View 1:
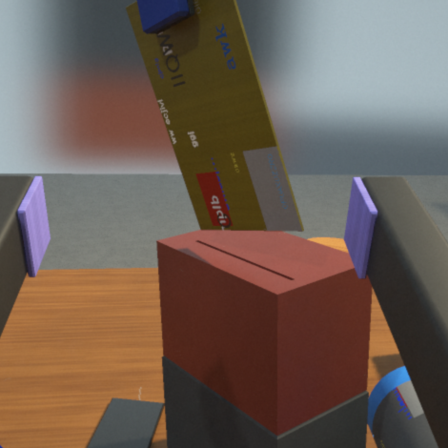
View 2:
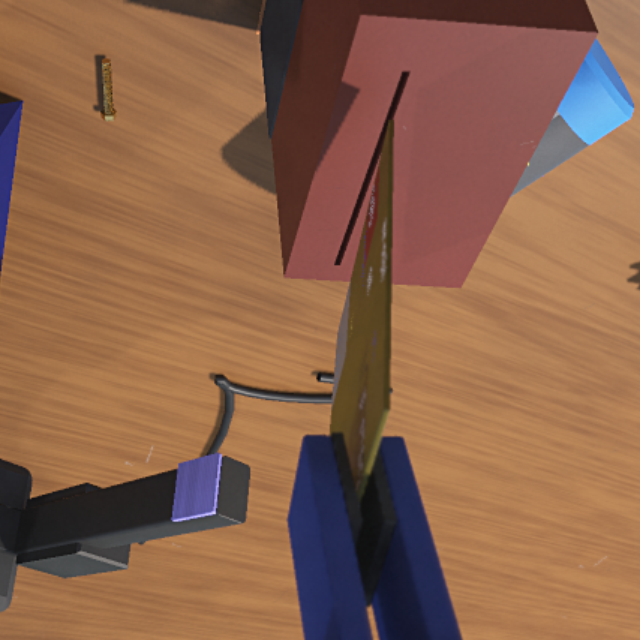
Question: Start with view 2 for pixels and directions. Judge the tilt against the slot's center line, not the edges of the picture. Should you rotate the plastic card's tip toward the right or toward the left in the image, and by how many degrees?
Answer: Toward the left, 6°

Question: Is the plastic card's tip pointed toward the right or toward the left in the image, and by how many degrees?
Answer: Toward the right, 6°

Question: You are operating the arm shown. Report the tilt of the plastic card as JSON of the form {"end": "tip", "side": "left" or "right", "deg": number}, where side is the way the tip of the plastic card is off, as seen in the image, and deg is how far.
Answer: {"end": "tip", "side": "right", "deg": 6}

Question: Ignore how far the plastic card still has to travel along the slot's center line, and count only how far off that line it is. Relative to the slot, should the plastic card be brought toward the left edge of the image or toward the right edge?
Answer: It should be brought toward the right edge.

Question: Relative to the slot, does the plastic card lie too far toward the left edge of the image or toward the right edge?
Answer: It lies too far toward the left edge.

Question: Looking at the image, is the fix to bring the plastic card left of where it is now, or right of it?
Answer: The fix is to bring it right.

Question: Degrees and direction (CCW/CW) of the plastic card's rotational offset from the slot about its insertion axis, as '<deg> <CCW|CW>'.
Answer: 3 CCW

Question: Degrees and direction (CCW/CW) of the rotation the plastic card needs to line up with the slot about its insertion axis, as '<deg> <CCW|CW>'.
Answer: 3 CW

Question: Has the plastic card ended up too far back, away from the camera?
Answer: Yes

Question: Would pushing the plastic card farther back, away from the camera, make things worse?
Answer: Yes

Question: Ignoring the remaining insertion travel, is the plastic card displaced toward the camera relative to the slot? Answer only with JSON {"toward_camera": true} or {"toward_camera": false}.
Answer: {"toward_camera": false}

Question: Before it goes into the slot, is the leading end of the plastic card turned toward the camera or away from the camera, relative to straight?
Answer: away

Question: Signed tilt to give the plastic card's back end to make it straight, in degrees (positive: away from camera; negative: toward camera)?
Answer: +15°

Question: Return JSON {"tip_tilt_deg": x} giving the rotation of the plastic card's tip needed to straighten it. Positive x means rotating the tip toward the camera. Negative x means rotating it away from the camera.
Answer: {"tip_tilt_deg": 15}
